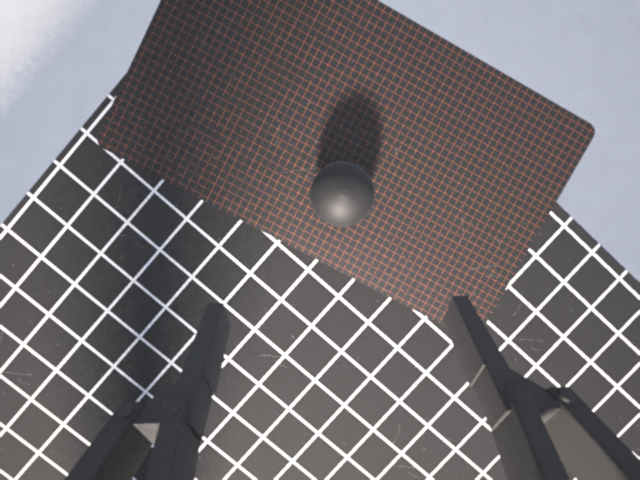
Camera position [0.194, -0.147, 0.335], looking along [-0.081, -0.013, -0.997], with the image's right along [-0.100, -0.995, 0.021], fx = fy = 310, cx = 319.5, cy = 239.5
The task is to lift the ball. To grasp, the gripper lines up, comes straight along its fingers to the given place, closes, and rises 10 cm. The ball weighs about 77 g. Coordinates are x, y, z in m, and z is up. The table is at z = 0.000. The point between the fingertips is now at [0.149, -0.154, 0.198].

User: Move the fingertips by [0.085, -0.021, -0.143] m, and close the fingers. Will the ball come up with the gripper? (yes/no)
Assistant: no
